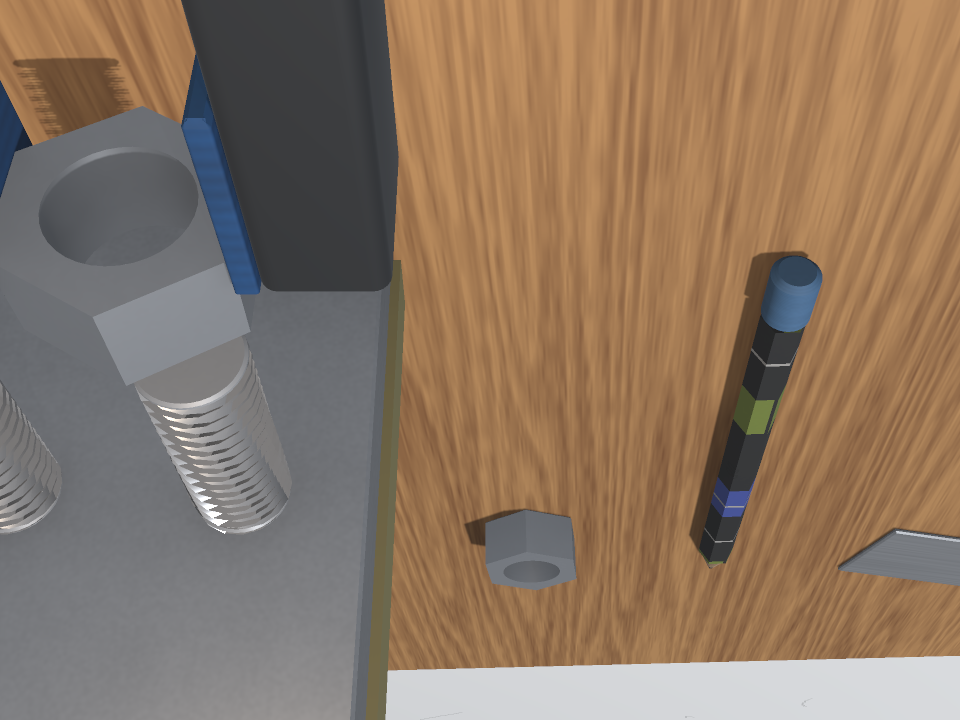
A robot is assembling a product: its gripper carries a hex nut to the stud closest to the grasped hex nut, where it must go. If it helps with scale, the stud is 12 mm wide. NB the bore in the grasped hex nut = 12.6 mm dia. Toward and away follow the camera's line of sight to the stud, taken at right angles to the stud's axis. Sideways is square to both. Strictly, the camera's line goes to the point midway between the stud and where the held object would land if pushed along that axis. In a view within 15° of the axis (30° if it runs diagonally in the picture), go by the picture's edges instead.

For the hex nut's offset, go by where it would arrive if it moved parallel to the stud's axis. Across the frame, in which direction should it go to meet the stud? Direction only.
right

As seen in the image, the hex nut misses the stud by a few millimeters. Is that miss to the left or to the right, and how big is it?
To the left, 1 mm

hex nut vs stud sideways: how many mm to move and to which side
1 mm, right
